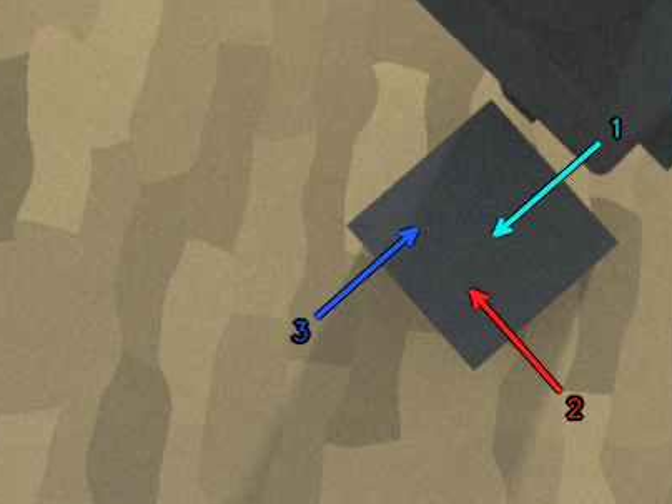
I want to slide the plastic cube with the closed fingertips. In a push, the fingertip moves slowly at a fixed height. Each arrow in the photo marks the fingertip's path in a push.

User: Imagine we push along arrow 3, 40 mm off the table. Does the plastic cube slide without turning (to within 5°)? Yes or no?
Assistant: No
